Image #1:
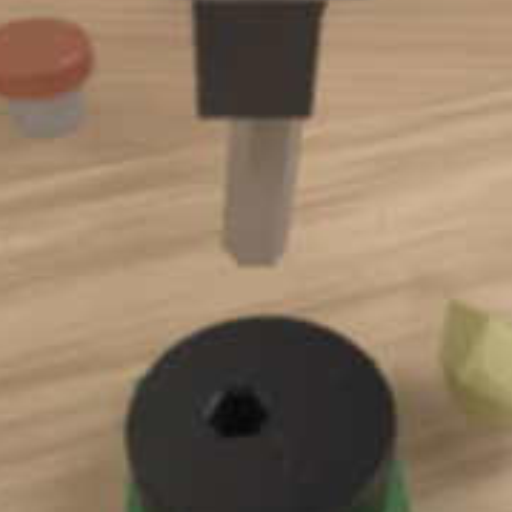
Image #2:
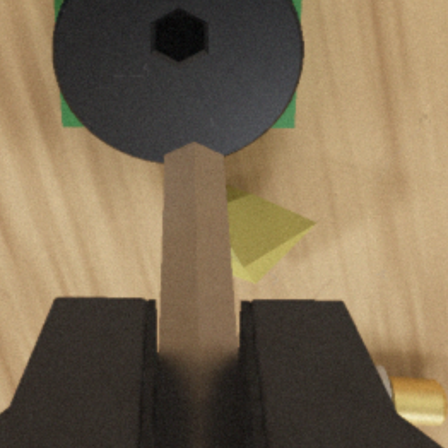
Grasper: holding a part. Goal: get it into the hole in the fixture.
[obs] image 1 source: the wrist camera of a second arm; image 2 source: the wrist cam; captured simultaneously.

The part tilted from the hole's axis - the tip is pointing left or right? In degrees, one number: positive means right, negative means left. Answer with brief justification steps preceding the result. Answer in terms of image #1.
Tip at (254, 250)
10 mm back along its center line: (259, 192)
If it were straight, that would be at (250, 192)
The difference has a component of 8.9 px right
At about 7.78 px/mm, that's 8.9 / 7.78 = 1.1 mm
Its rear end leans asin(1.1 / 10) = 6° that way, so its tip points left
Answer: -6
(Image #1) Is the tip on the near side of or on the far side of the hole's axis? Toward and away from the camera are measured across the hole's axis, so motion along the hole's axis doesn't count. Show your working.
Image #1: tip at (254, 250), hole at (238, 411)
Image #2: tip at (193, 165), hole at (179, 38)
Let g be the gap along the axis, d the offset away from image #1's camera, and s the offset to the right in image #1
s ≈ 4.0 mm
In image #1 it looks 21.3 mm out along the axis: 0.6 g + 0.8 d - 0.02 s = 21.3
In image #2 it looks 1.9 mm across the axis (right is positive): 1.0 d = 1.9
Solving: g = 33.1 mm, d = 1.9 mm
Answer: Far side
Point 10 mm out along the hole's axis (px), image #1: (234, 372)
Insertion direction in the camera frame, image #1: [-0.02, 0.74, 0.68]
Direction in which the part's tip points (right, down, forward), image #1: [-0.14, 0.74, 0.66]
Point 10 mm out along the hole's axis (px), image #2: (179, 63)
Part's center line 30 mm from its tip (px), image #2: (198, 363)
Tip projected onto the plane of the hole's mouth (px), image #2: (190, 59)
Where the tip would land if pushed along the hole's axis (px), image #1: (262, 400)
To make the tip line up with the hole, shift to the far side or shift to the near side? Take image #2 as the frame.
Near side
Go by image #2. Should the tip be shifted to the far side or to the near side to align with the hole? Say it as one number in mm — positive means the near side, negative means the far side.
4.0
